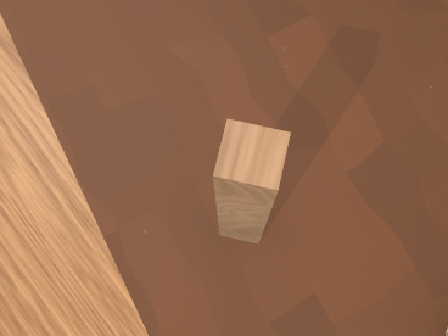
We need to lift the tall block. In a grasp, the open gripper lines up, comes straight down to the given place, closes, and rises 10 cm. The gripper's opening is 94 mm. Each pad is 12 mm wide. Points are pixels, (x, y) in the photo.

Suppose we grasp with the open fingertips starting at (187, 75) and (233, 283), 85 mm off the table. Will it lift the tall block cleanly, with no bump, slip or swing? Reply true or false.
false
